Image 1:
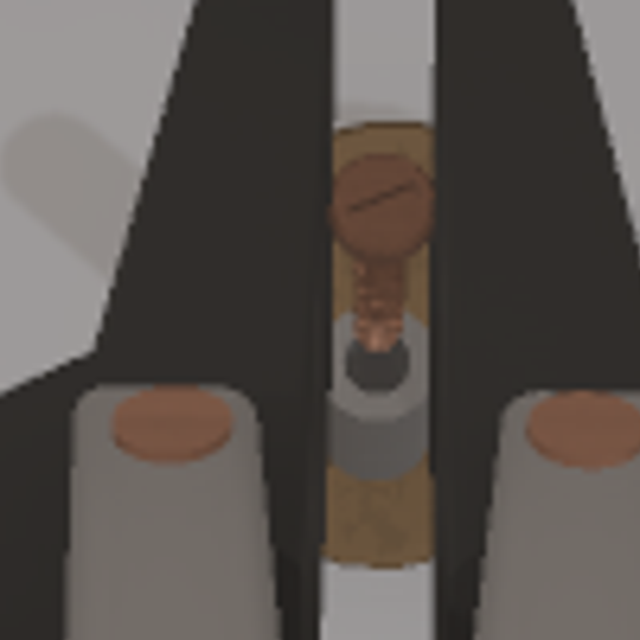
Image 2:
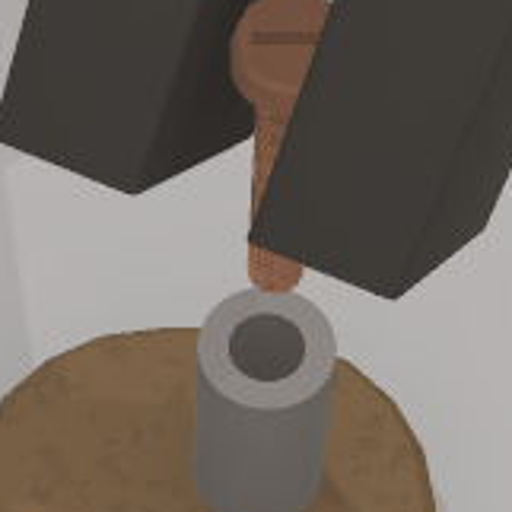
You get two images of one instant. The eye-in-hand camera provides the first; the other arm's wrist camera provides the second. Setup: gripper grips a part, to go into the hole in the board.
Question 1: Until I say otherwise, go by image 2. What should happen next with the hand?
It's lined up and straight, so push it straight in.
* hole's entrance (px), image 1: [377, 362]
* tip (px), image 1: [378, 327]
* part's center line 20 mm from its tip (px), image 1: [382, 210]
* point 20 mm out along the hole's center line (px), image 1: [379, 254]
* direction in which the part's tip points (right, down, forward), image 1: [-0.01, 0.39, 0.92]
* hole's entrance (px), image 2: [266, 347]
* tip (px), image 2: [275, 270]
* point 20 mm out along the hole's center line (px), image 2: [284, 150]
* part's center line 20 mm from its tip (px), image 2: [291, 56]
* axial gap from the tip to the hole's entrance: 7.8 mm
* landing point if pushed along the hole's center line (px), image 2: [268, 342]
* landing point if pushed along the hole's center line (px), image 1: [377, 366]
